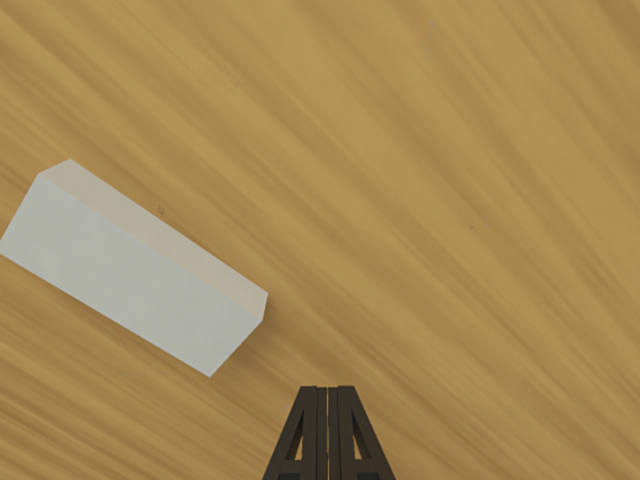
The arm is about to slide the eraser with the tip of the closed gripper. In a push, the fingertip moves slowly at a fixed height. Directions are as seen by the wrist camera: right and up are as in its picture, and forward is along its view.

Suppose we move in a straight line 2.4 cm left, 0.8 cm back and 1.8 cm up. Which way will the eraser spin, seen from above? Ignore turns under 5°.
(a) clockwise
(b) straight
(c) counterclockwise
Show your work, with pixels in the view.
The push goes from [327, 393] to [224, 328].
In the view, it goes mostly left.
The center of mass is at [143, 273].
The push's line passes through the center of mass.
Pushing left, through the center of mass, slides it with almost no turn.
Answer: b

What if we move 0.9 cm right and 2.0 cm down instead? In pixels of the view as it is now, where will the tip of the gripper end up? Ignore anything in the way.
[363, 472]

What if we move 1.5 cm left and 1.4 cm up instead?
[269, 338]

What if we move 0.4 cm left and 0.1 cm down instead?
[313, 398]

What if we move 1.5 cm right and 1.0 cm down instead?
[388, 433]
